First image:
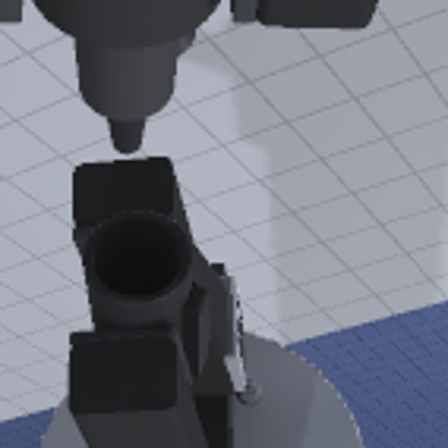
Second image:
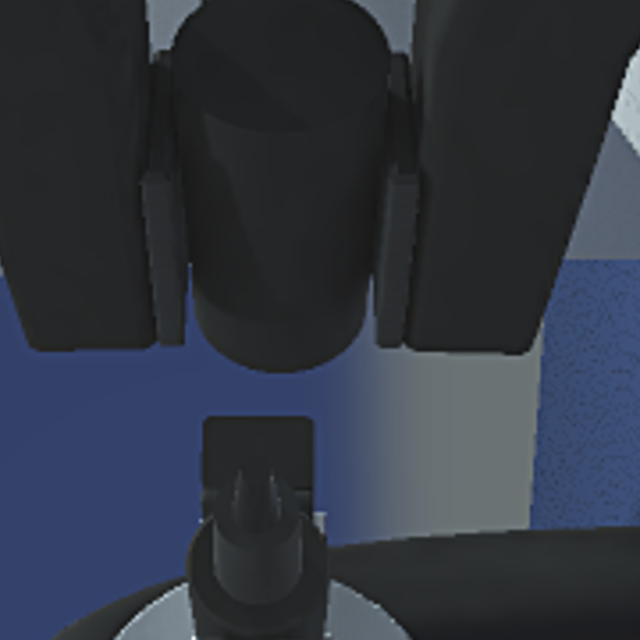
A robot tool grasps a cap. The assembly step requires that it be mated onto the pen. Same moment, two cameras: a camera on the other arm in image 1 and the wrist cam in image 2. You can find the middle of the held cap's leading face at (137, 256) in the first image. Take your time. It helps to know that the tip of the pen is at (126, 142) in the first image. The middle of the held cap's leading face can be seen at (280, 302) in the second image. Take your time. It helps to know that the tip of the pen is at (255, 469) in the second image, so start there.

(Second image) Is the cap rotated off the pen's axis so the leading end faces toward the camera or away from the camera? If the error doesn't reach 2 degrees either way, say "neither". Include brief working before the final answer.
If it were straight, the cap would be seen about 32° from end-on
It's seen about 35° from end-on
Its rear end leans 35 - 32 = 3° away from the camera, so its leading end points toward the camera
Final answer: Toward

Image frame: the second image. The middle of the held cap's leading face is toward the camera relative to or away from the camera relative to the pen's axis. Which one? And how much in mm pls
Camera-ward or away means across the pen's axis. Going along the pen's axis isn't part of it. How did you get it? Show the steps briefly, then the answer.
The second image: leading end at (280, 302), pen at (255, 469)
The first image: leading end at (137, 256), pen at (126, 142)
Let g be the gap along the axis, d the offset away from the second image's camera, and s the offset to the right in the second image
s ≈ 2.4 mm
In the second image it looks 13.4 mm out along the axis: 0.42 g + 0.91 d - 0.02 s = 13.4
In the first image it looks 14.4 mm out along the axis: 0.56 g + 0.02 d - 0.83 s = 14.4
Solving: g = 29.2 mm, d = 1.3 mm
Final answer: 1.3 mm away
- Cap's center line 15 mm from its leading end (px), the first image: (141, 308)
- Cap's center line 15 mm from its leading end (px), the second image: (280, 184)
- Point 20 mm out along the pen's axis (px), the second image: (251, 371)
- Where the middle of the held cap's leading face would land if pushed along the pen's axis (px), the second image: (279, 458)
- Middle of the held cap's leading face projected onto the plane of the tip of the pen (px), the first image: (139, 123)

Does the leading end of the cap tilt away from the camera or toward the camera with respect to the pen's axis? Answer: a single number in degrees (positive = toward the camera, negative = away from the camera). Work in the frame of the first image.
0
